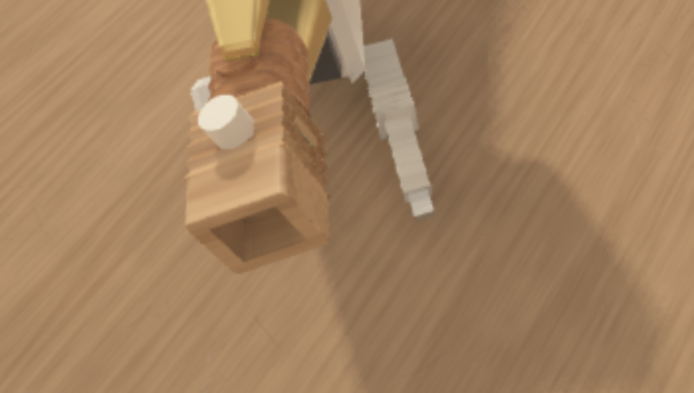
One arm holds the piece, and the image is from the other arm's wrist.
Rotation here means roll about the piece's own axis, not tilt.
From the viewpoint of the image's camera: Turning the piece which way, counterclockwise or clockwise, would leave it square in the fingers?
Clockwise

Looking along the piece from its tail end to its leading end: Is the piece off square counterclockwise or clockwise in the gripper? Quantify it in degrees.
11 degrees clockwise

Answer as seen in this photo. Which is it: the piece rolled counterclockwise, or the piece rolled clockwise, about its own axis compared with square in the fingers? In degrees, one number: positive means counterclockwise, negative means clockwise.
11

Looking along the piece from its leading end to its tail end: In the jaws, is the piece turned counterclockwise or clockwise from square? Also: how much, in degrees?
11 degrees counterclockwise

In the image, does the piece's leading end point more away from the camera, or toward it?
Toward
